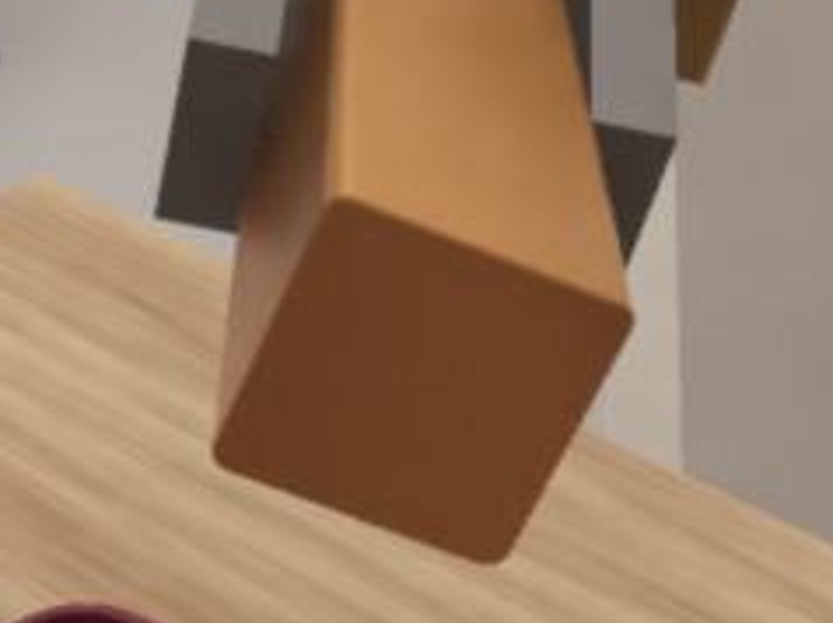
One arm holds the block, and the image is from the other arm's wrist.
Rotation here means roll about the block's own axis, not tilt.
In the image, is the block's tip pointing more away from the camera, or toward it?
toward
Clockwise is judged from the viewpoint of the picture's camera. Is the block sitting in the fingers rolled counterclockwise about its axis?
no
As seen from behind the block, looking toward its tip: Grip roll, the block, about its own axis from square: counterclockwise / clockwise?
counterclockwise
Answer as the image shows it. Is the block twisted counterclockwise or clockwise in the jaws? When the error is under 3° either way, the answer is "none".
clockwise
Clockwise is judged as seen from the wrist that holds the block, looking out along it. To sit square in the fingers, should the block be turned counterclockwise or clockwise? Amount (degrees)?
11° clockwise
